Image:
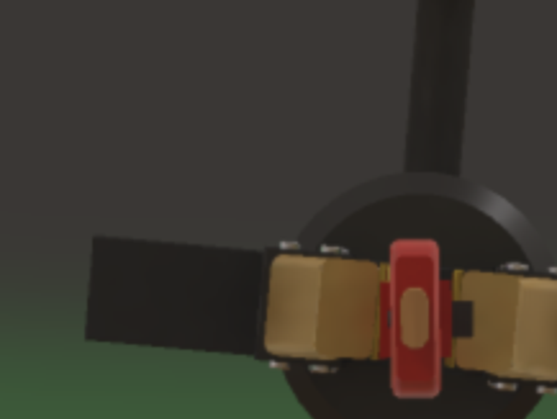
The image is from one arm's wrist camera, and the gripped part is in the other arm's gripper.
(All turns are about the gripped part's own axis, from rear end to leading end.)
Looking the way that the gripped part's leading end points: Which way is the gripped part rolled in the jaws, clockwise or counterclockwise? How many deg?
Clockwise, 6 deg
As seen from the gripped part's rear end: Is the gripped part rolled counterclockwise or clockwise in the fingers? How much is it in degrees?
Clockwise, 6 deg
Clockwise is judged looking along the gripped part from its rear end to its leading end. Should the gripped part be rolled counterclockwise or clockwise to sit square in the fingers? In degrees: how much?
Counterclockwise, 6 deg
